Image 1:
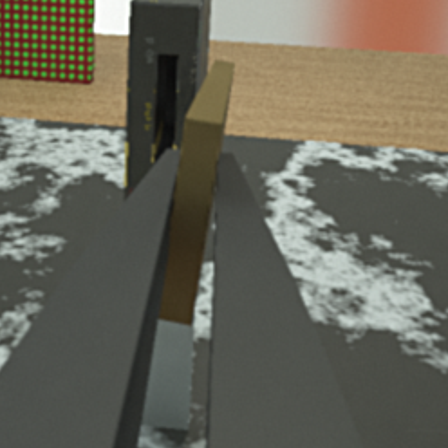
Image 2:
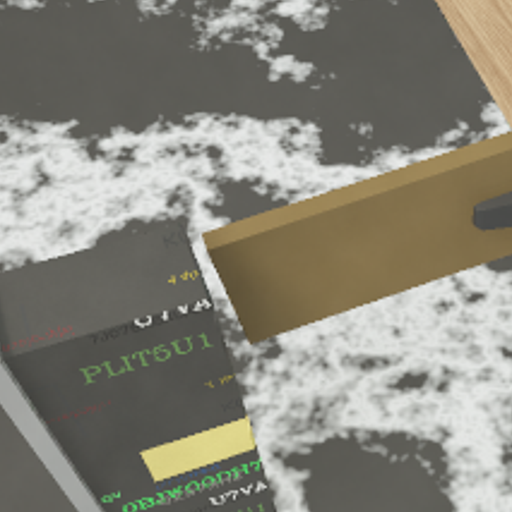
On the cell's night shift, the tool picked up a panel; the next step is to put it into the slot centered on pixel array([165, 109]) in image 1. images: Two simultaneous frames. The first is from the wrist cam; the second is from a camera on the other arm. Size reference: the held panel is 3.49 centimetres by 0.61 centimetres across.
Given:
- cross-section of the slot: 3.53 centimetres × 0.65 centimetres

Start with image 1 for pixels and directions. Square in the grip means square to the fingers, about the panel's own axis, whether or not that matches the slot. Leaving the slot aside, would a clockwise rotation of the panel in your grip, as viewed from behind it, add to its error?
Yes

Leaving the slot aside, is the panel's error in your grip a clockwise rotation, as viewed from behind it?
Yes

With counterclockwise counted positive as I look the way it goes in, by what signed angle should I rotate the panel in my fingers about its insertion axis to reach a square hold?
5°

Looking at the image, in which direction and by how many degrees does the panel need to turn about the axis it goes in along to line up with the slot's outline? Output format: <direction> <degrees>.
counterclockwise 5

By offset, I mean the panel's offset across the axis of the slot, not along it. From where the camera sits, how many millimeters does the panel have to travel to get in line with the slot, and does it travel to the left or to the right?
16.1 mm, to the left

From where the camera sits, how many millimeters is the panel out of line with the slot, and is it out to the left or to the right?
16.1 mm, to the right

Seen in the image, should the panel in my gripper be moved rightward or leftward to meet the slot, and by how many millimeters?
Leftward, 16.1 mm

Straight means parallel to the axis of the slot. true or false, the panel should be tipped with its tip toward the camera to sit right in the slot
true

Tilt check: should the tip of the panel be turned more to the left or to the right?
left

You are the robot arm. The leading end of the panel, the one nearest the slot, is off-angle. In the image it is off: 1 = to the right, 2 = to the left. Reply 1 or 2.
1

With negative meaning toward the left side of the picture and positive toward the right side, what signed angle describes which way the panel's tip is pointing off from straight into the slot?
+3°
